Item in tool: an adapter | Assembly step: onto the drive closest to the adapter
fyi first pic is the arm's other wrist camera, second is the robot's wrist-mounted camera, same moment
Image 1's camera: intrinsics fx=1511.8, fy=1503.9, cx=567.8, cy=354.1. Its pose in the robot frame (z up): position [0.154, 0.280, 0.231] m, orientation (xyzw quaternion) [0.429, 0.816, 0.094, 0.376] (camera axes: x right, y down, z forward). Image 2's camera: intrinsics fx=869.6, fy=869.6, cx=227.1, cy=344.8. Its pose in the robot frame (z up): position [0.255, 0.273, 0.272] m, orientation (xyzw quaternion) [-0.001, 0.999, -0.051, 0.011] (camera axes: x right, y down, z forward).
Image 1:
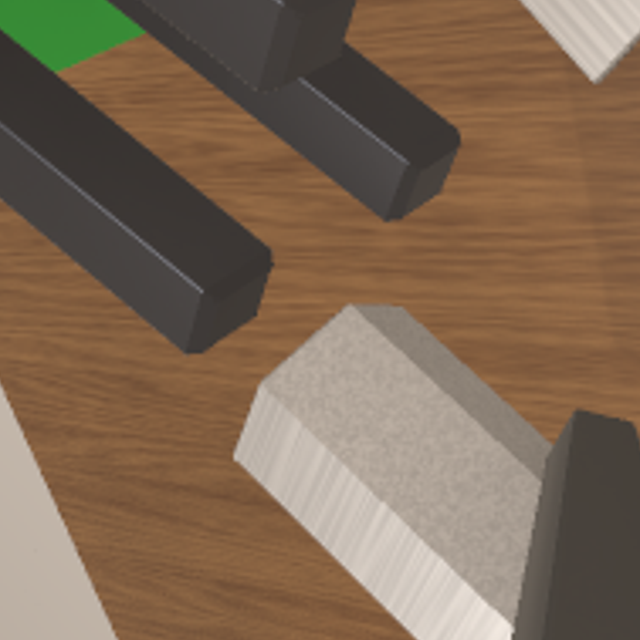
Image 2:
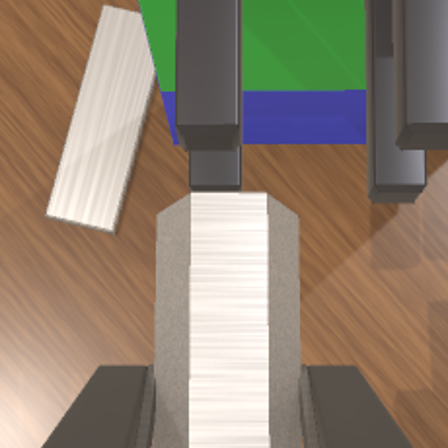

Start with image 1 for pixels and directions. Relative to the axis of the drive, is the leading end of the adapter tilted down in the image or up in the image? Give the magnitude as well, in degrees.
4 degrees up

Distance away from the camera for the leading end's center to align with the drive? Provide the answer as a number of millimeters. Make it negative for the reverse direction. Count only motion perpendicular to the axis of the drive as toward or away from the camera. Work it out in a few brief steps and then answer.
Image 1: leading end at (316, 378), drive at (238, 309)
Image 2: leading end at (227, 213), drive at (208, 143)
Let g be the gap along the axis, d the offset away from image 1's camera, and s the offset downward in image 1
s ≈ 0.3 mm
In image 1 it looks 9.2 mm out along the axis: 0.94 g + 0.35 d = 9.2
In image 2 it looks 2.8 mm across the axis (right is positive): -0.76 d - 0.65 s = 2.8
Solving: g = 11.3 mm, d = -3.9 mm
Answer: +3.9

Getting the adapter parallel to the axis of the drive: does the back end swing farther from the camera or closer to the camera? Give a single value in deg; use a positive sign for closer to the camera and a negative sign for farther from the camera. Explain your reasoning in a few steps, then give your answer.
Leading end at (316, 378)
20 mm back along its center line: (474, 527)
If it were straight, that would be at (485, 517)
The difference has a component of 1.9 px closer to the camera
At about 1.66 px/mm, that's 1.9 / 1.66 = 1.1 mm
Its back end leans asin(1.1 / 20) = 3° that way, so its leading end points farther from the camera
Answer: -3
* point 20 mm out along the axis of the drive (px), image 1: (398, 442)
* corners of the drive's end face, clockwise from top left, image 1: (216, 301), (275, 263), (258, 317), (201, 355)
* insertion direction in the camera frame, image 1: [-0.77, -0.61, 0.17]
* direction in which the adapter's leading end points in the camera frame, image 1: [-0.72, -0.65, 0.23]
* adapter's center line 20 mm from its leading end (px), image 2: (227, 349)
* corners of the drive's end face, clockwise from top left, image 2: (180, 134), (235, 134), (235, 152), (184, 152)
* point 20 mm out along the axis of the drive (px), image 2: (208, 276)
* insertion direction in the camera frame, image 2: [0.00, -0.99, 0.10]
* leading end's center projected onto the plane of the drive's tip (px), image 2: (227, 137)
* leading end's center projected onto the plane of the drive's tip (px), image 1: (224, 302)

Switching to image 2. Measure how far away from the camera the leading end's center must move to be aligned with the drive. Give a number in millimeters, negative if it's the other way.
+2.7

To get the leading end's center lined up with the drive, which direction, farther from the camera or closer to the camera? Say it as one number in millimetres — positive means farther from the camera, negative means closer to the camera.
+2.7

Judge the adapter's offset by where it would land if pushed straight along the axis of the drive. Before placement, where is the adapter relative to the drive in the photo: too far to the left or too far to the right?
It's too far to the right.

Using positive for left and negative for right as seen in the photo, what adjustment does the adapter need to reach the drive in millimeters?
+2.8 mm
